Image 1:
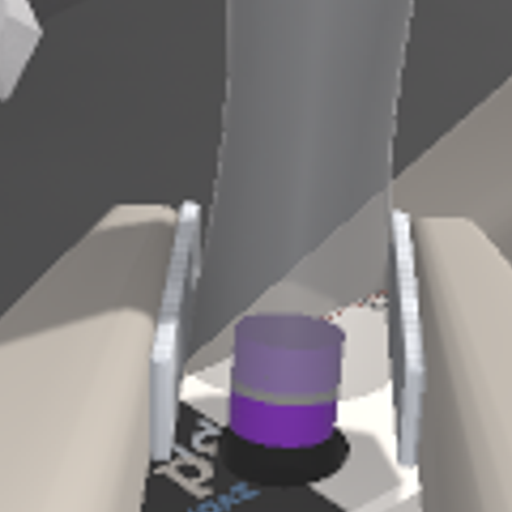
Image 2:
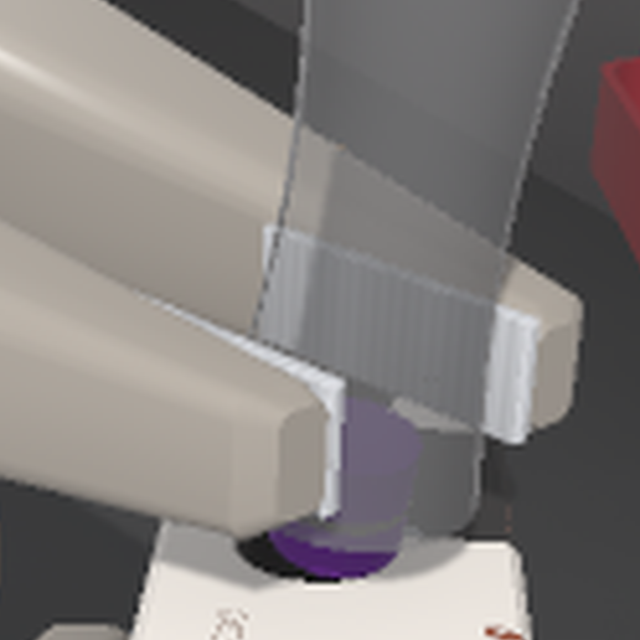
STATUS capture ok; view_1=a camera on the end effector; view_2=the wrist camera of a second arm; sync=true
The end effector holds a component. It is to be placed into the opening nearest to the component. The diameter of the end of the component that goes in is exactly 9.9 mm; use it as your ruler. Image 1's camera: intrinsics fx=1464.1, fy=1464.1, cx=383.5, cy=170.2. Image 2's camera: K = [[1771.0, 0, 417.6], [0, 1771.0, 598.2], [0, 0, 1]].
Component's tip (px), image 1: (281, 426)
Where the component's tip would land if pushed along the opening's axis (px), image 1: (280, 436)
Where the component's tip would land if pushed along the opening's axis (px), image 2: (332, 551)
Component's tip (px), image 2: (333, 538)
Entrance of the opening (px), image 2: (315, 544)
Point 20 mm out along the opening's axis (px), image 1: (290, 250)
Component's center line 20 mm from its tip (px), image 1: (300, 214)

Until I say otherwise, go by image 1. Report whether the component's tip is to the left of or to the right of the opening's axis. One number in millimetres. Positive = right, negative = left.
-0.2
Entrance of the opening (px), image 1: (282, 446)
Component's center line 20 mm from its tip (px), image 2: (379, 301)
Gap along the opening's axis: 1.1 mm

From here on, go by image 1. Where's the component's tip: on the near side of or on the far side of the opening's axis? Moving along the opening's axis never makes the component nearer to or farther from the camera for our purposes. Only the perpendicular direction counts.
Far side

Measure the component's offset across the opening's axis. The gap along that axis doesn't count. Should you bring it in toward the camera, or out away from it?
In toward the camera

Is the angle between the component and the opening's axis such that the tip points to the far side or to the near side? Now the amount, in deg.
11° to the near side

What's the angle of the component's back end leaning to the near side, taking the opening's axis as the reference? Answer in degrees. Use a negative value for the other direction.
-11
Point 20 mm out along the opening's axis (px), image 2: (328, 286)

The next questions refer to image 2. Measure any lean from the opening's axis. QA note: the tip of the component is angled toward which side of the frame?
Left

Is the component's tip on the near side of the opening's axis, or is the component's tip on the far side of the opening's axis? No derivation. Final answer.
Near side

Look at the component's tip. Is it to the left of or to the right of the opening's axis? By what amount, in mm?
1.3 mm right
